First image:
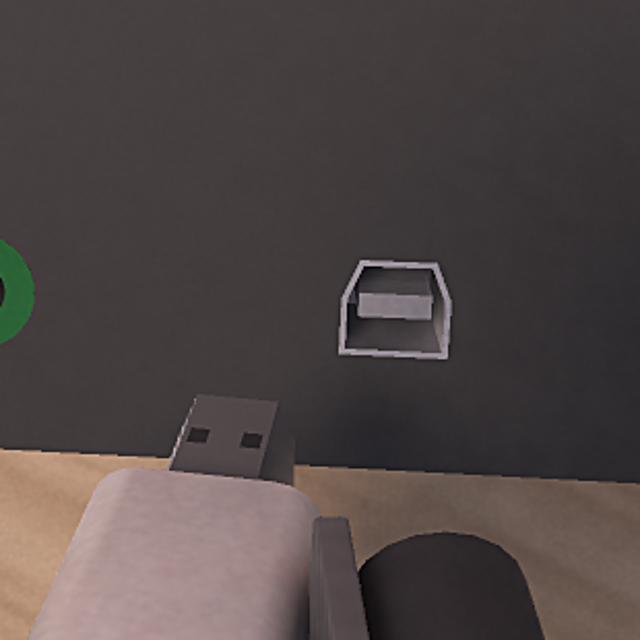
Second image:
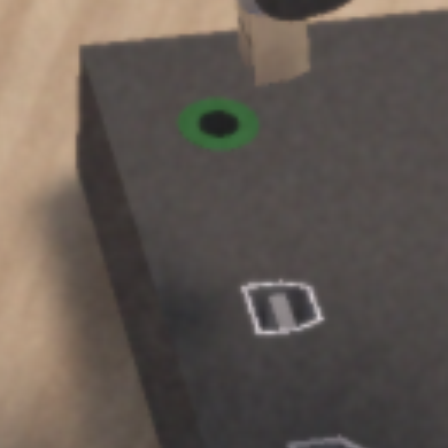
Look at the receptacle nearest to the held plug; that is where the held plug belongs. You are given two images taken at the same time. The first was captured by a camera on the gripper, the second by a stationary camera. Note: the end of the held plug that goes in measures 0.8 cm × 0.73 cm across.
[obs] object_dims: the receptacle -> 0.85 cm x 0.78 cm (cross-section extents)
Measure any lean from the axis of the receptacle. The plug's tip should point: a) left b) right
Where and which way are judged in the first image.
a
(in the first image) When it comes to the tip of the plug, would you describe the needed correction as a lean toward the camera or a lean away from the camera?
Away
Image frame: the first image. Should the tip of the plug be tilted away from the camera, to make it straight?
Yes
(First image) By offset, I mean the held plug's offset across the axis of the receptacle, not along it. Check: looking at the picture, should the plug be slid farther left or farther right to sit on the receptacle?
Farther right
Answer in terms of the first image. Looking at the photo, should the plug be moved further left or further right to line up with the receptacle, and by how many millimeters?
Further right, 13 mm
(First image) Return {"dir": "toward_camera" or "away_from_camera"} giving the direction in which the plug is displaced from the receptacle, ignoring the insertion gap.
{"dir": "toward_camera"}
